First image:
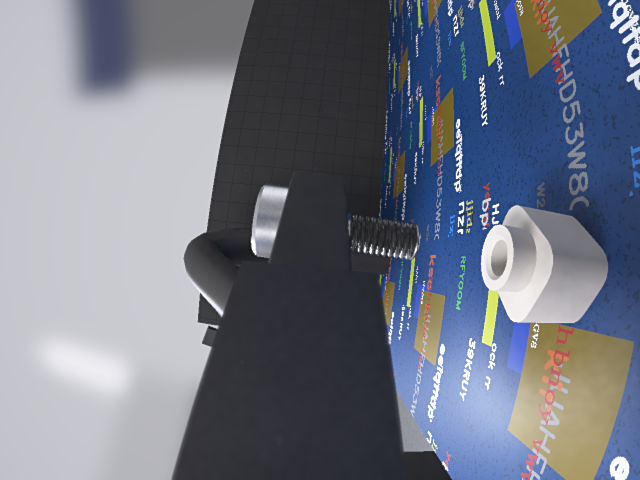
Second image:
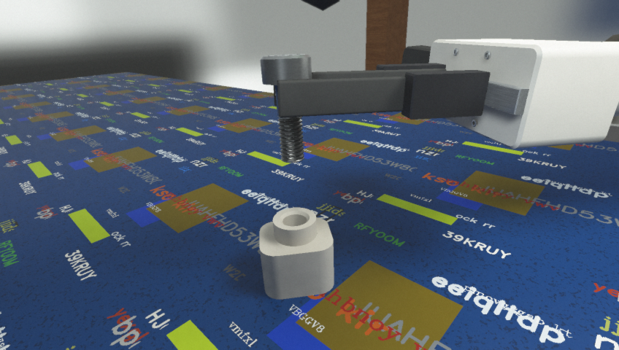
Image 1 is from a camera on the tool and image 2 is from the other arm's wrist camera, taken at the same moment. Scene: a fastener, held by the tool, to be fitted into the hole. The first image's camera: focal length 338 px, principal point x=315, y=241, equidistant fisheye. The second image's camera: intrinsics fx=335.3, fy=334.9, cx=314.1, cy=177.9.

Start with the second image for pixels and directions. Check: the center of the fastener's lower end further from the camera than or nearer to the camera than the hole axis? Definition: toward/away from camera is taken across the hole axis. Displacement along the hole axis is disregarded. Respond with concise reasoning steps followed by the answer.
The second image: tip at x=292, y=159, hole at x=294, y=218
The first image: tip at x=414, y=241, hole at x=496, y=257
Let g be the gap along the axis, d the offset away from the second image's camera, and s the offset to the right in the second image
s ≈ 1.6 mm
In the second image it looks 39.0 mm out along the axis: 0.86 g + 0.51 d = 39.0
In the first image it looks 34.9 mm out along the axis: 0.87 g - 0.3 d - 0.39 s = 34.9
Solving: g = 42.5 mm, d = 4.8 mm
Final answer: further
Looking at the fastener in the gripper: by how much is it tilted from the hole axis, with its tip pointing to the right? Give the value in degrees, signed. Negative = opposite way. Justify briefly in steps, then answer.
Tip at x=292, y=159
50 mm back along its center line: x=287, y=81
If it were straight, that would be at x=287, y=82
The difference has a component of 0.1 px to the left
At about 1.65 px/mm, that's 0.1 / 1.65 = 0.1 mm
Its back end leans asin(0.1 / 50) = 0° that way
Final answer: 0
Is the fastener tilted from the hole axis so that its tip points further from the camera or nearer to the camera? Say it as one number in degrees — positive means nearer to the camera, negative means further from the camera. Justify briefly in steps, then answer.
If it were straight, the fastener would be seen about 69° from end-on
It's seen about 72° from end-on
Its back end leans 72 - 69 = 3° further from the camera, so its tip points nearer to the camera
Final answer: +3
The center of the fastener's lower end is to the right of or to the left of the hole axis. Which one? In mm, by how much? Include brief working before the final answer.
Tip at x=292, y=159, hole at x=294, y=218
Gap along the axis ≈ 42.6 mm
Pushed straight in, it lands at x=296, y=214
Its miss has a component of 2.3 px to the right
Scale that way ≈ 1.41 px/mm
Offset = 2.3 / 1.41 = 1.6 mm
Final answer: right, 1.6 mm
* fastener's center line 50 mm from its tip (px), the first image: x=296, y=224
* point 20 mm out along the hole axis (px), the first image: x=458, y=253
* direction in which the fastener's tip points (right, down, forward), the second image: [0.04, 0.93, 0.37]
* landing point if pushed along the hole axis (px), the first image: x=501, y=252
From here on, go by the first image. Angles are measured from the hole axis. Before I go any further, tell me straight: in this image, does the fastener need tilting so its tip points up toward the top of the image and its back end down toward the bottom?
Yes
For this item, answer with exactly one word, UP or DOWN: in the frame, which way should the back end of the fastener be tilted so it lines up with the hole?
DOWN
